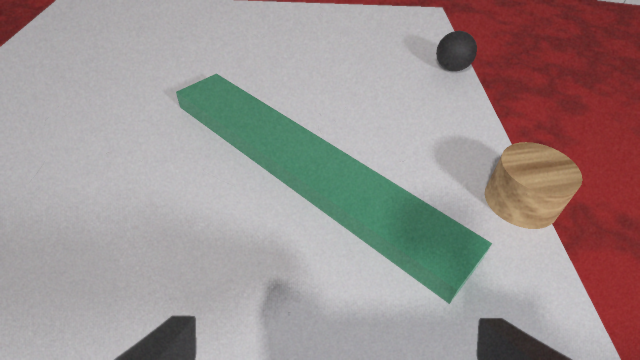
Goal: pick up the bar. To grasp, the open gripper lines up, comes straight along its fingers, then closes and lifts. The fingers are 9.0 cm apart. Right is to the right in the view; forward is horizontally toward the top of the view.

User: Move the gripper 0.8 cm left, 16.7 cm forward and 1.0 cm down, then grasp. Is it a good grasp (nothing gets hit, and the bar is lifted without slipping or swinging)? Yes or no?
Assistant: No

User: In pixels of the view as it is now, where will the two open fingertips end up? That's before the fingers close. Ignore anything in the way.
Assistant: [244, 78] and [386, 82]

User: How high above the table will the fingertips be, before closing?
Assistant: 5.2 cm
